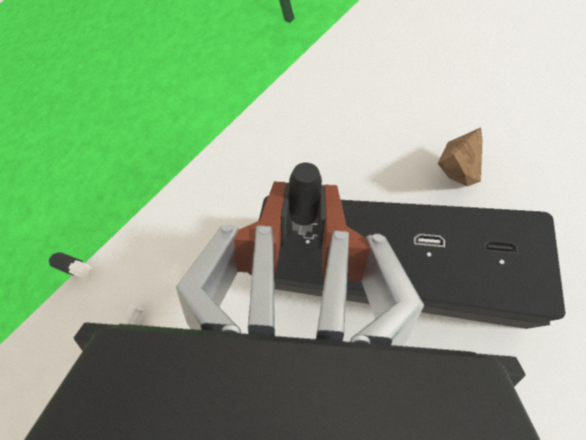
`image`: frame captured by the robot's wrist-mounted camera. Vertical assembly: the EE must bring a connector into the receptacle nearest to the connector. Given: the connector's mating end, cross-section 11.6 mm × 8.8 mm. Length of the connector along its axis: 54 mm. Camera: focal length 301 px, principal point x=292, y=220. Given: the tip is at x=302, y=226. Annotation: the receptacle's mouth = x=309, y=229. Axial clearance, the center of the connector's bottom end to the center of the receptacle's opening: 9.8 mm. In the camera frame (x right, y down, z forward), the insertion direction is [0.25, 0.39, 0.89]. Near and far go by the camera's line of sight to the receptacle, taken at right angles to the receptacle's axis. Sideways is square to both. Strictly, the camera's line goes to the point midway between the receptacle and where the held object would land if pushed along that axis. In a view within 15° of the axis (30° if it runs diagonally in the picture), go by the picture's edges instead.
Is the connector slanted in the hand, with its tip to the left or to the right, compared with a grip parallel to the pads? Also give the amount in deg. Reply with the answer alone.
0.0°

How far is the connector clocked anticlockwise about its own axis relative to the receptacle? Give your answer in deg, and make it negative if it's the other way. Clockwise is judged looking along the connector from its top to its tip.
7.4

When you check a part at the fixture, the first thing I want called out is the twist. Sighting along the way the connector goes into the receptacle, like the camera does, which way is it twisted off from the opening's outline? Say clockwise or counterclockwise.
counterclockwise

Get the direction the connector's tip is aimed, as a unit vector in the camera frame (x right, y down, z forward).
[0.00, 0.47, 0.88]

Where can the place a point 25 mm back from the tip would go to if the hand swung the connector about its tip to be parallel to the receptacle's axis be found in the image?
x=292, y=209

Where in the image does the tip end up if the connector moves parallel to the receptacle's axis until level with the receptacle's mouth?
x=305, y=232
